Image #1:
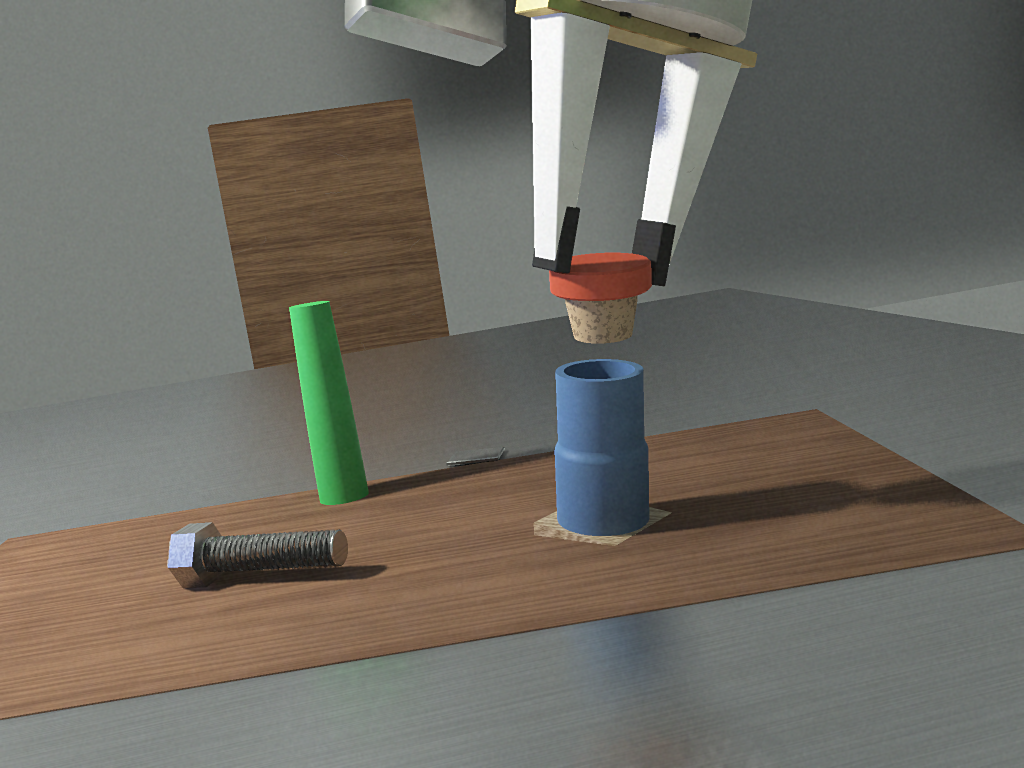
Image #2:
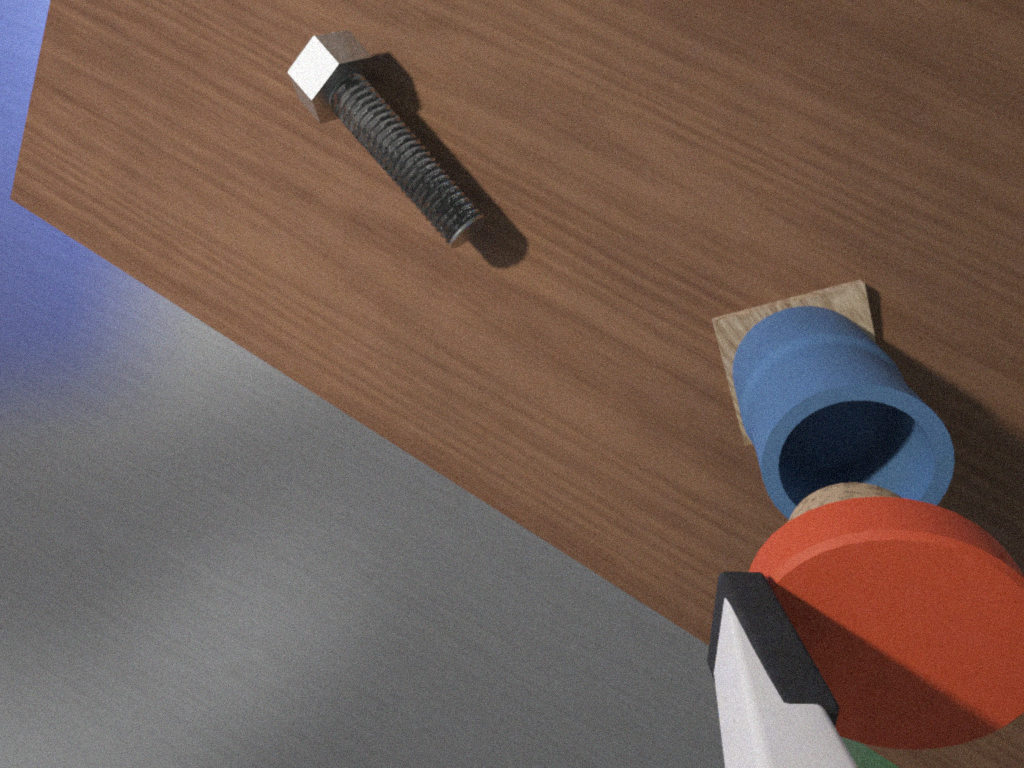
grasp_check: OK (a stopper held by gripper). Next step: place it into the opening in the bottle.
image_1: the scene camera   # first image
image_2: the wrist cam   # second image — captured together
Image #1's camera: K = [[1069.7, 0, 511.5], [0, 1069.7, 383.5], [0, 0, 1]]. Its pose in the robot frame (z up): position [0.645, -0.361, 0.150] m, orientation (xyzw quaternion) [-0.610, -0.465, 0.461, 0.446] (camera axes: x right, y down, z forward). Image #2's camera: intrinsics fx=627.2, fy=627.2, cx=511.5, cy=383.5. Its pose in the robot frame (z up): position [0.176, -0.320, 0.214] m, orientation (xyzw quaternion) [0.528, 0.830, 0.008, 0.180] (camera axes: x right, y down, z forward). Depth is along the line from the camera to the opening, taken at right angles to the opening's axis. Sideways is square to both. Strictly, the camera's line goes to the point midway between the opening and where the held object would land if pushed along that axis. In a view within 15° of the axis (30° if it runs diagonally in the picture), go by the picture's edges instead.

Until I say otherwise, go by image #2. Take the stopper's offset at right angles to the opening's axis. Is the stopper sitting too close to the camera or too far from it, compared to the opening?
Too far

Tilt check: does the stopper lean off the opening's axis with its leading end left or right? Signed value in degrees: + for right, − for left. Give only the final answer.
3

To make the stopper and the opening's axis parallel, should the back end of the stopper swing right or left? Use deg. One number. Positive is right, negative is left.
3

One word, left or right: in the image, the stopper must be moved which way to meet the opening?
right

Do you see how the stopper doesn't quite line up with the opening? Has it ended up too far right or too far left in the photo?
It's ended up too far left.

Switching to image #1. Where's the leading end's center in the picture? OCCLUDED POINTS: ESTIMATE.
(603,335)

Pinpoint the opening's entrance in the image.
(599,369)

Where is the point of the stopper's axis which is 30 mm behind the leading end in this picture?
(599,264)

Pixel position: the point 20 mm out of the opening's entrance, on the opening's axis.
(598,323)

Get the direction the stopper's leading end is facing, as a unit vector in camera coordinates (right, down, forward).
[0.07, 0.95, 0.30]

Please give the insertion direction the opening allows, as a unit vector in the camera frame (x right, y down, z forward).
[0.05, 0.96, 0.26]

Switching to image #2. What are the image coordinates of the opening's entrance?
(854,466)

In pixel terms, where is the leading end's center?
(852,536)

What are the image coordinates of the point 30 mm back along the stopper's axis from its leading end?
(891,646)

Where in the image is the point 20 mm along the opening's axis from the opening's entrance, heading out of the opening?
(880,514)

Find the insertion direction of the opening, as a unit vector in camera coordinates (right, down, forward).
[0.25, -0.33, 0.91]

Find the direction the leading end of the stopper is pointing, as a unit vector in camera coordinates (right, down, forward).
[0.29, -0.34, 0.89]

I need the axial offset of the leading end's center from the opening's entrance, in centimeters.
1.7 cm

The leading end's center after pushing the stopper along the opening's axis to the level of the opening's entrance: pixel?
(834,495)

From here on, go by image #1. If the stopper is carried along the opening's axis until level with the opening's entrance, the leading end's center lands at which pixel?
(604,374)

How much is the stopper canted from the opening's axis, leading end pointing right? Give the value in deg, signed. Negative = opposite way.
1
